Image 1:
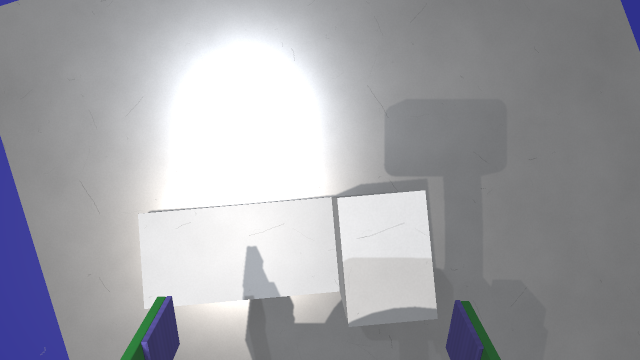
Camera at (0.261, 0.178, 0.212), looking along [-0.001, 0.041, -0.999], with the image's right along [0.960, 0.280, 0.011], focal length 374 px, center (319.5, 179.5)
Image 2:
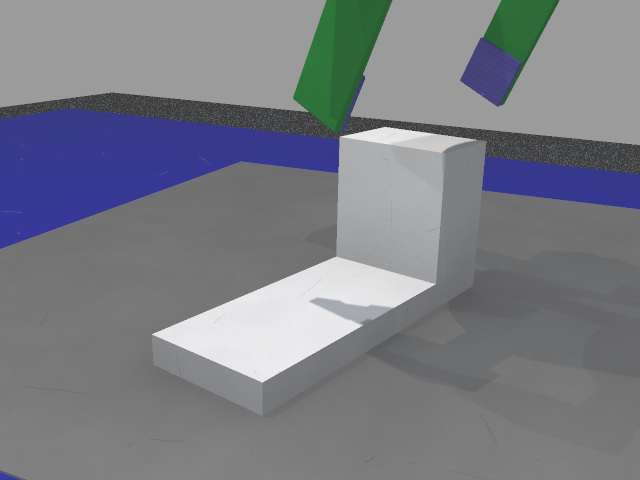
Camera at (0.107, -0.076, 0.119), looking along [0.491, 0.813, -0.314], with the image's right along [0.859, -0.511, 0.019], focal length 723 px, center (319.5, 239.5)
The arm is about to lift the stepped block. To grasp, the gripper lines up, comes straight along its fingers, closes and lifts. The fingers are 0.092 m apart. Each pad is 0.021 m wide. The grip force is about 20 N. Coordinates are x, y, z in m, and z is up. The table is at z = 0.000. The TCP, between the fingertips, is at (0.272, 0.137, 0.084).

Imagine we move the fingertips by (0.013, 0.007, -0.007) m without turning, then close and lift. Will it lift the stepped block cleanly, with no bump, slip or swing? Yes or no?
No

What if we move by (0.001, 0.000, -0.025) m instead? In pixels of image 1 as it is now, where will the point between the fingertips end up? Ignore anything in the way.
(316, 302)

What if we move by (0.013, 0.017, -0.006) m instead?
(363, 279)
